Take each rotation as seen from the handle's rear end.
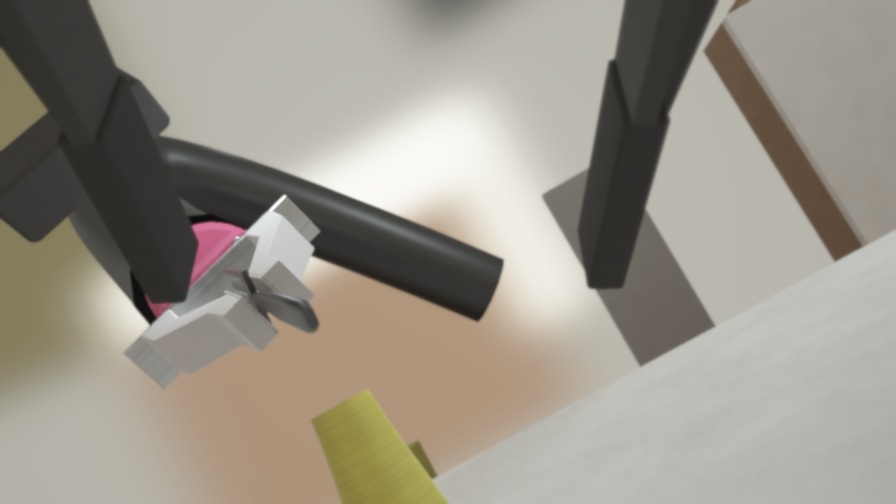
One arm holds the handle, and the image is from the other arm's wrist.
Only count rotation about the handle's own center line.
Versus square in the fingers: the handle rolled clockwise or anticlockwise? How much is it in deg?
21° anticlockwise
